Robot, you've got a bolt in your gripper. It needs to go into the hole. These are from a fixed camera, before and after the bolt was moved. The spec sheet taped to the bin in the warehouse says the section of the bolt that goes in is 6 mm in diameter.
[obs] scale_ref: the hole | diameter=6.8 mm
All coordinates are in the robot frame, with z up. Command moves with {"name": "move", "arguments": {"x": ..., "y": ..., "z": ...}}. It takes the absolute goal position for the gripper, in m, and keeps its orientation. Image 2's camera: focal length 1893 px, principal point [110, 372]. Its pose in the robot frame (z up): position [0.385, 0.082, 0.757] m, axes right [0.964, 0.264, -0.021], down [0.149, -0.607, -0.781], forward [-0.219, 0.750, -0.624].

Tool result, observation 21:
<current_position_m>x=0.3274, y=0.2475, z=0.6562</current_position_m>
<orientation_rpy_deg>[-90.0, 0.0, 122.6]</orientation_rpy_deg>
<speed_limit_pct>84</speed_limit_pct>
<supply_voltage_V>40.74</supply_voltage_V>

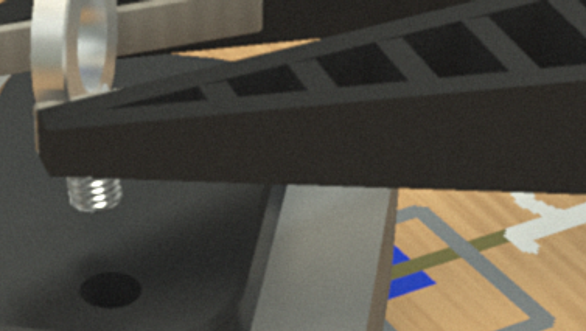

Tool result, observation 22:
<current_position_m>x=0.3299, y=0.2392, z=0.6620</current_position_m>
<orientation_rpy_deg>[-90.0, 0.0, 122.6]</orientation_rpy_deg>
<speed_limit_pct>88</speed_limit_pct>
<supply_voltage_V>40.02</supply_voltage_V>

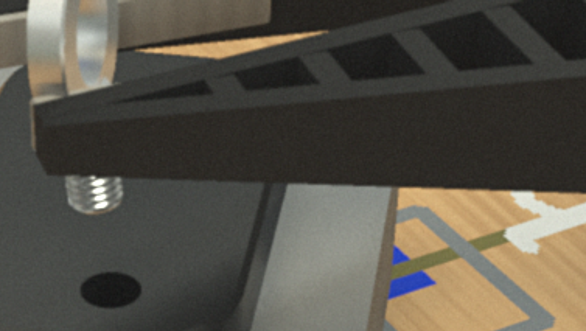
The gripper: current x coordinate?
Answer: 0.3299
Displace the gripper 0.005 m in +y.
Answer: {"name": "move", "arguments": {"x": 0.3299, "y": 0.2442, "z": 0.6620}}
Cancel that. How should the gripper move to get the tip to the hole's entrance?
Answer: {"name": "move", "arguments": {"x": 0.3317, "y": 0.2376, "z": 0.6515}}
